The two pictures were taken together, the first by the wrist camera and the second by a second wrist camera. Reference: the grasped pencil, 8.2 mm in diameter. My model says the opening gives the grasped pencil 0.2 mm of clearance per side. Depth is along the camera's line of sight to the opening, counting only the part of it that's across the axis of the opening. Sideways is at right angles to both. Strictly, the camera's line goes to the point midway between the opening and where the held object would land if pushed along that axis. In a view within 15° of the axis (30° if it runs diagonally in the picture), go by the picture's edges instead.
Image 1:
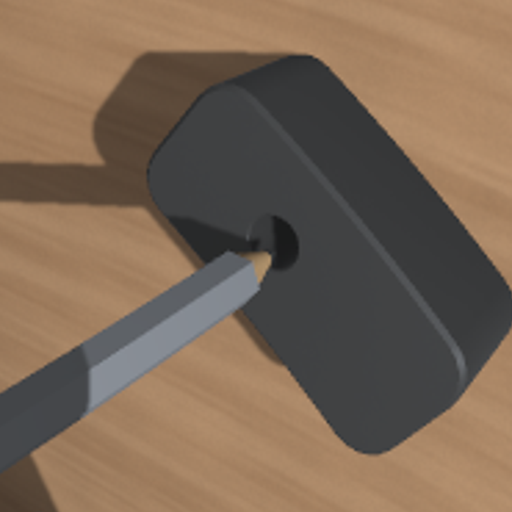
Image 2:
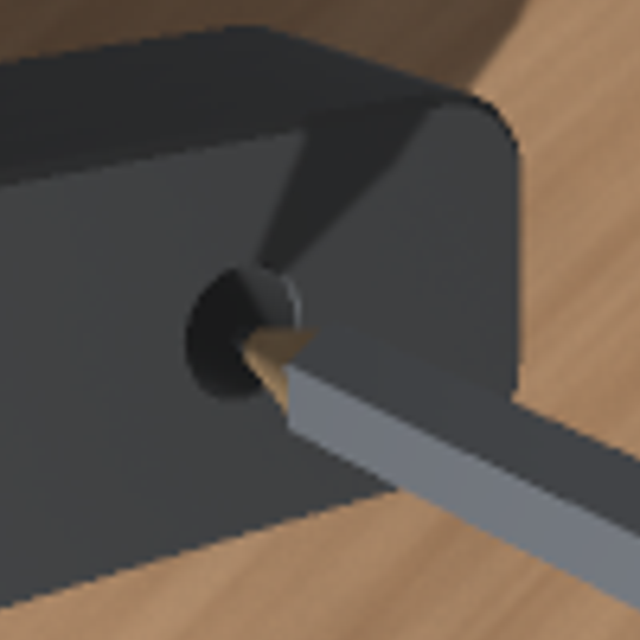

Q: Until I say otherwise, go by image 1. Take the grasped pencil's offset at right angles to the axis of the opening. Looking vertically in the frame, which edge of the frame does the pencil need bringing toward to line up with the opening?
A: The top edge
